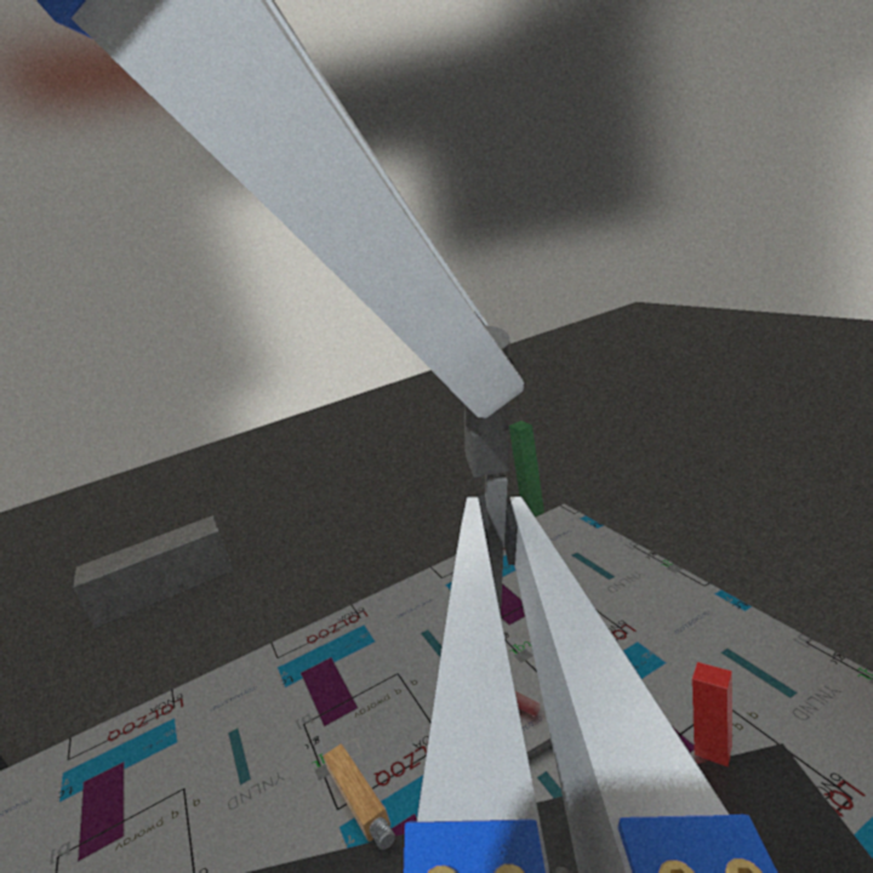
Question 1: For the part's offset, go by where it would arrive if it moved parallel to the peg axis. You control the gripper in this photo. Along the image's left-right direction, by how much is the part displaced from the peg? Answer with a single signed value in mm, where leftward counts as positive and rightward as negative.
+2.8 mm
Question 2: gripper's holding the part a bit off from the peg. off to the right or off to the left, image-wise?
to the left
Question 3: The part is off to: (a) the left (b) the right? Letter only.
a
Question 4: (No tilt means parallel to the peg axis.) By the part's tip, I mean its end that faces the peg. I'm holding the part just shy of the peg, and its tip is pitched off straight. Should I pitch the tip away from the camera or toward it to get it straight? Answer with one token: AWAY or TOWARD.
TOWARD
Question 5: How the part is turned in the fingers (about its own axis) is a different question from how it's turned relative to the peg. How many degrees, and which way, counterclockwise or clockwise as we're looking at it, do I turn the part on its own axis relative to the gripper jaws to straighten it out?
10 degrees clockwise
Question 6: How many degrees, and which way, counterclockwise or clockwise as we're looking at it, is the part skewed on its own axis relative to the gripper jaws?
10 degrees counterclockwise
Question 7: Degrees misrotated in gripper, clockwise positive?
-10°
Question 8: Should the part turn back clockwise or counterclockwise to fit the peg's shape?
clockwise
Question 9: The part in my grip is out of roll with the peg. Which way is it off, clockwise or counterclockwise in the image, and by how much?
Counterclockwise, by 10°.
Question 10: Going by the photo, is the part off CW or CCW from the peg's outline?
It's off 10° CCW.
